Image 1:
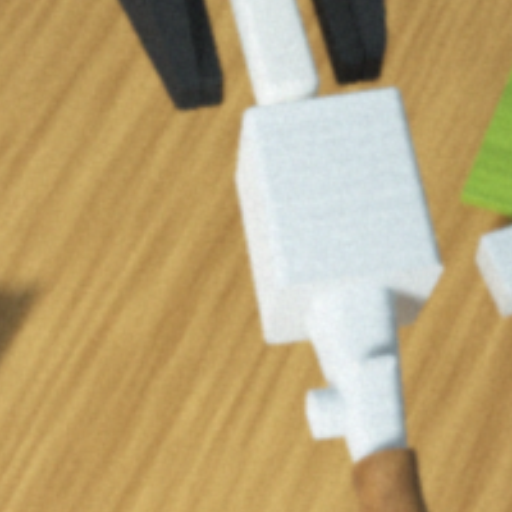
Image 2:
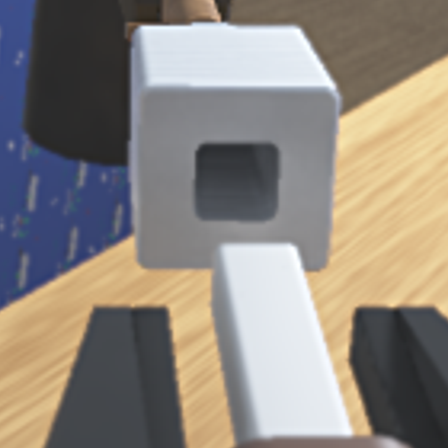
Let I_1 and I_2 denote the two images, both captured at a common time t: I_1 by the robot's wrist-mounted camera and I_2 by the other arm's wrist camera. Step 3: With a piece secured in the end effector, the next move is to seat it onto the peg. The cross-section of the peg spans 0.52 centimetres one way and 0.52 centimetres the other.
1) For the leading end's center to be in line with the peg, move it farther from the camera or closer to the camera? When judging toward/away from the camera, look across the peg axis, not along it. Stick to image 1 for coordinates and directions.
Farther

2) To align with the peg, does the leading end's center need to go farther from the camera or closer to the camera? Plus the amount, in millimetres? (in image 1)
3 mm farther

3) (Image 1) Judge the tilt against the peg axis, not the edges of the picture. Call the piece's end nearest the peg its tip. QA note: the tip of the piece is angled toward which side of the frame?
Right

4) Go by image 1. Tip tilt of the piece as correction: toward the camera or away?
As correction, the tip should be tilted 8° away from the camera.

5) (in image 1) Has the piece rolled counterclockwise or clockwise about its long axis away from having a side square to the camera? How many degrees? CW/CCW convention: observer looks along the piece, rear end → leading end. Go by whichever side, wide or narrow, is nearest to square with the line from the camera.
12° clockwise
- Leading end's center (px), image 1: (313, 135)
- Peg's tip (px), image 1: (292, 107)
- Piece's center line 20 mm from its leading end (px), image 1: (358, 346)
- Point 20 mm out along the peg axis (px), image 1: (342, 289)
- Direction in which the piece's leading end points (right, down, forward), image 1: [-0.11, -0.93, 0.34]
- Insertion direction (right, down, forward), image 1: [-0.12, -0.87, 0.47]
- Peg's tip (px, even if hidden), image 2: (251, 272)
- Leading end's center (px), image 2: (236, 182)
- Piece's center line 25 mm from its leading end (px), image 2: (206, 77)
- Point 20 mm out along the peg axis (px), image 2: (217, 130)
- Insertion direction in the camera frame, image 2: [0.00, 0.42, -0.91]
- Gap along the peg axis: 6 mm
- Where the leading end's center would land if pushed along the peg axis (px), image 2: (248, 228)
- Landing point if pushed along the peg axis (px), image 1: (299, 83)
